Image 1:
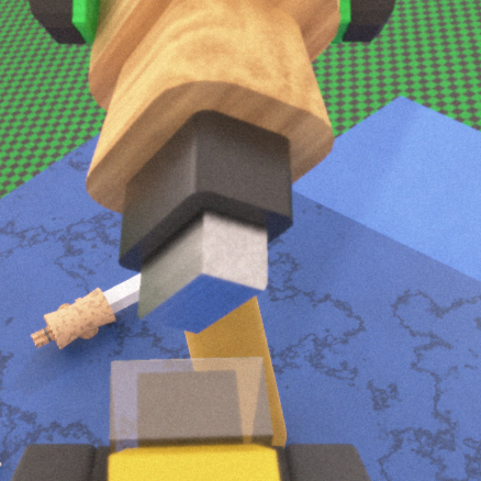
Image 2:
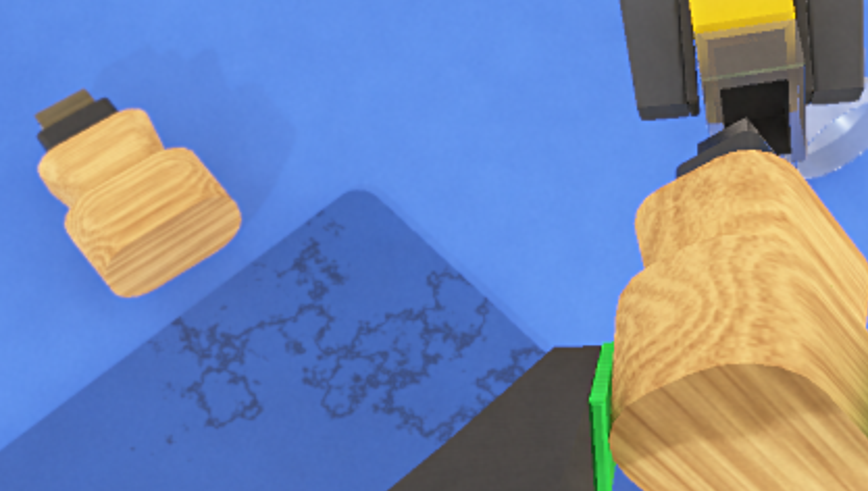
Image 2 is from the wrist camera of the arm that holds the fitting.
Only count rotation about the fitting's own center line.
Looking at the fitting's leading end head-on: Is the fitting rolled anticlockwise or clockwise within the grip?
clockwise

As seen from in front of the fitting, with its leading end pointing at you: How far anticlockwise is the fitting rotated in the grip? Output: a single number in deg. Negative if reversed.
-32
